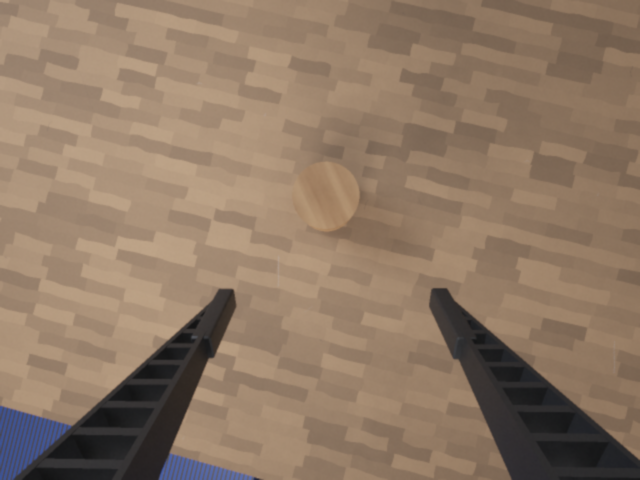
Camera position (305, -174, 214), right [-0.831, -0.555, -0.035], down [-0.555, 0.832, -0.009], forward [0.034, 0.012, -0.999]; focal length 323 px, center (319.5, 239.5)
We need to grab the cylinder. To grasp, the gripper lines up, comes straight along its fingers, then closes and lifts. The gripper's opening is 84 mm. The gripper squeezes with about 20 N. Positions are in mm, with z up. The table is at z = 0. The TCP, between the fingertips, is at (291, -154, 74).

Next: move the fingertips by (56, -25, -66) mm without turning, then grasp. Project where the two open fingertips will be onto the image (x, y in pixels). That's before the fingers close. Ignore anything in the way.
(215, 200) and (346, 199)

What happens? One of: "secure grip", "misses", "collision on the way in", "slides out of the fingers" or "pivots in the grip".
collision on the way in
